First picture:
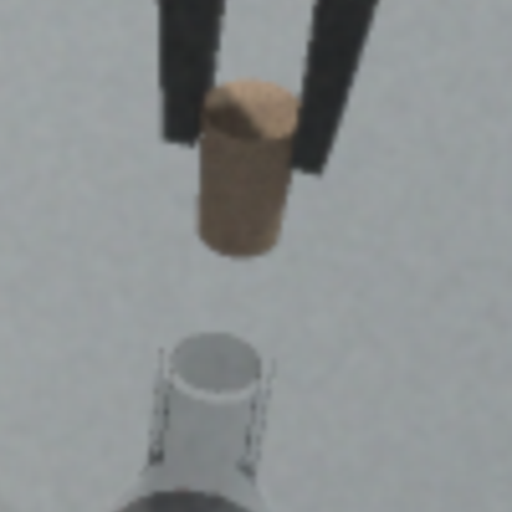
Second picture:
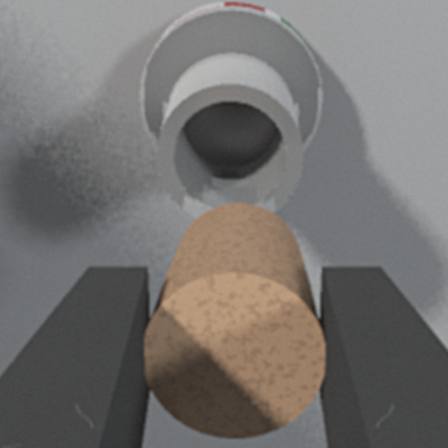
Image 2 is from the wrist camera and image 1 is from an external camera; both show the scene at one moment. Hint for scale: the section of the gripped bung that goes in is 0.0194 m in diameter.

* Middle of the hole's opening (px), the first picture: (216, 362)
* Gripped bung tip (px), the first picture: (238, 231)
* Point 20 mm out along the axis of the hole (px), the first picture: (226, 294)
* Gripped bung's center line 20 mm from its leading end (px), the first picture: (247, 156)
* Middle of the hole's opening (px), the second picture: (230, 156)
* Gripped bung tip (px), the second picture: (238, 263)
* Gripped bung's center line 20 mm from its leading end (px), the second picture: (236, 318)
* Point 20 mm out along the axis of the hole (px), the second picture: (229, 185)
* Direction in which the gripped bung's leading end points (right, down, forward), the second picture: [0.02, -0.39, 0.92]
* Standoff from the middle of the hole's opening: 42.2 mm
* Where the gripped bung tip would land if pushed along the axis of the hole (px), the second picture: (238, 184)
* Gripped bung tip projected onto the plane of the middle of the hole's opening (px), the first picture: (217, 378)
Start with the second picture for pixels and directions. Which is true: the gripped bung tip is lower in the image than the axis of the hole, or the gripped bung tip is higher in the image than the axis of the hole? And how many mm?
5.2 mm lower
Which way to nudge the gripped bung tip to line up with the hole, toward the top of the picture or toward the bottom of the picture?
Up
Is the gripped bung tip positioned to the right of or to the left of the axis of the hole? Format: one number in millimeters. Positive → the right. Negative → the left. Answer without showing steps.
1.4
